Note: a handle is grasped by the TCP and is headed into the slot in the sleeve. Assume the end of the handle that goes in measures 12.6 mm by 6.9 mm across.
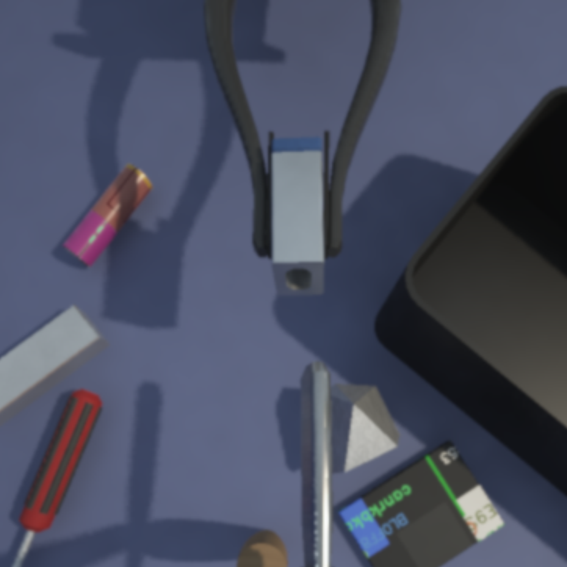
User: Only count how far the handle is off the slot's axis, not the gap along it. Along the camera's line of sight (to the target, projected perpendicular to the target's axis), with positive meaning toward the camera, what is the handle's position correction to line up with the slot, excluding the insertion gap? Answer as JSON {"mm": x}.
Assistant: {"mm": 3.2}

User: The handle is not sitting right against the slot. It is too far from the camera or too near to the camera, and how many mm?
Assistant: Too far from the camera, by 3.2 mm.

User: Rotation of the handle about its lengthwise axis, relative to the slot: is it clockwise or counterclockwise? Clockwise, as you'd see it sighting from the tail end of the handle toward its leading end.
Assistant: clockwise
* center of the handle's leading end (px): [314, 365]
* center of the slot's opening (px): [298, 279]
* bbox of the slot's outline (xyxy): [285, 268, 311, 290]
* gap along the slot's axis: 27.1 mm
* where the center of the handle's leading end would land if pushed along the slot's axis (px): [313, 284]
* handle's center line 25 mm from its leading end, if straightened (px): [315, 442]
